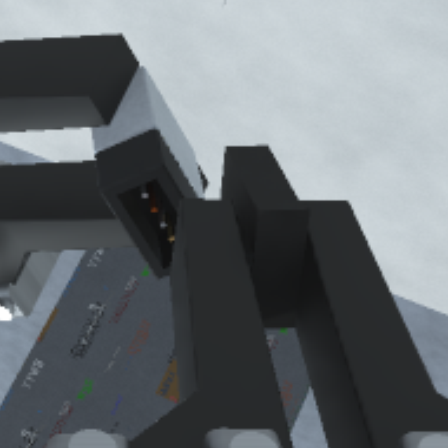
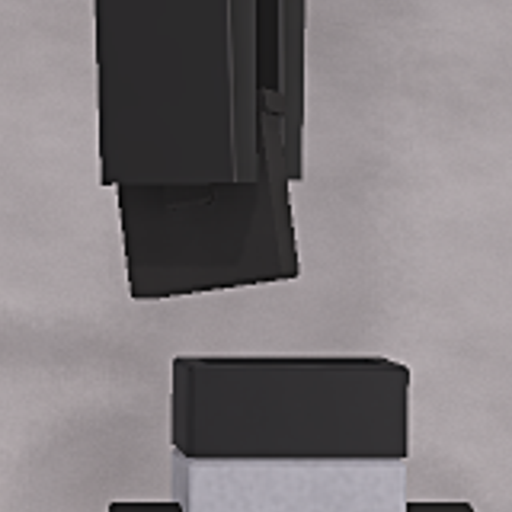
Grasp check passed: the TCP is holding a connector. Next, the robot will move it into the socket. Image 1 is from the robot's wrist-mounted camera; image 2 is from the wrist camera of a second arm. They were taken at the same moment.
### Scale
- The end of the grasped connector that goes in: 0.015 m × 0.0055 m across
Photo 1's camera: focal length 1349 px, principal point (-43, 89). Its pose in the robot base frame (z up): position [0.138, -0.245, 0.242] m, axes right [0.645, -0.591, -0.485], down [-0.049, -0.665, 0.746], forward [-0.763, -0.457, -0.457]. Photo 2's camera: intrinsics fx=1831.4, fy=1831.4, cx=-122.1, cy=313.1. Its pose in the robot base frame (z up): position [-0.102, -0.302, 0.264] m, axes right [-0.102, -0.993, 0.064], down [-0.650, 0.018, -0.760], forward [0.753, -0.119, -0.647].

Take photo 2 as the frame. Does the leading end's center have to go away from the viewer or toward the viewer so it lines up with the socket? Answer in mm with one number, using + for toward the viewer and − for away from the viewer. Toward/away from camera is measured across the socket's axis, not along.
+11

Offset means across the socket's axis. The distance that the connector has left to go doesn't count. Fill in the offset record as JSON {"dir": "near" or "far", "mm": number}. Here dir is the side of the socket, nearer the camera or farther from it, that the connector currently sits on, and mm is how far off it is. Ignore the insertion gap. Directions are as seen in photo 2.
{"dir": "far", "mm": 11}

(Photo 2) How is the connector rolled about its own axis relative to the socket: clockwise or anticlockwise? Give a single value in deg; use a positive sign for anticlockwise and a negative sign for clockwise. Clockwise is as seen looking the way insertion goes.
-29.9

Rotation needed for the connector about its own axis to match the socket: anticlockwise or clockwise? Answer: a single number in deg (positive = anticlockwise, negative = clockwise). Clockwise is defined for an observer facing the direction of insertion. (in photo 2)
+29.9

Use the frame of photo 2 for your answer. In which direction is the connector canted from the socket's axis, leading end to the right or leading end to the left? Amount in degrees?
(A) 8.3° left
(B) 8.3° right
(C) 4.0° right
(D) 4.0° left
B

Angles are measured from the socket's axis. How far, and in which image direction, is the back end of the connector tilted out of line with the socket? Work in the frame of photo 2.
8.3° to the left

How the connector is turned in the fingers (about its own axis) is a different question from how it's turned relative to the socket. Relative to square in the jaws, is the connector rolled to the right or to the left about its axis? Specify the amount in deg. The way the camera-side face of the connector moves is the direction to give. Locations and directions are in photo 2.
right, 0.4°

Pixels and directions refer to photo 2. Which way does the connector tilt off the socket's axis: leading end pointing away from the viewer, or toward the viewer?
toward

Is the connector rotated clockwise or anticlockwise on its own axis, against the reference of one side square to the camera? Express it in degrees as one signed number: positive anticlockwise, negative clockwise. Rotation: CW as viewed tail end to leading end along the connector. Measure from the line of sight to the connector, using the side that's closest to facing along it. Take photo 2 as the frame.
-19.4
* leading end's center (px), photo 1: (240, 196)
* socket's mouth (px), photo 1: (160, 224)
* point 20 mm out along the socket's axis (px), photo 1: (179, 330)
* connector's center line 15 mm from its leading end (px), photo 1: (271, 259)
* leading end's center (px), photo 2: (215, 288)
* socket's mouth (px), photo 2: (287, 360)
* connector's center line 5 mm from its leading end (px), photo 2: (208, 236)
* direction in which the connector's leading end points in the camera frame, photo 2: [0.12, 0.99, -0.06]
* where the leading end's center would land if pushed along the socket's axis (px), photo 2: (214, 347)
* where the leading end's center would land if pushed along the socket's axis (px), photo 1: (233, 168)
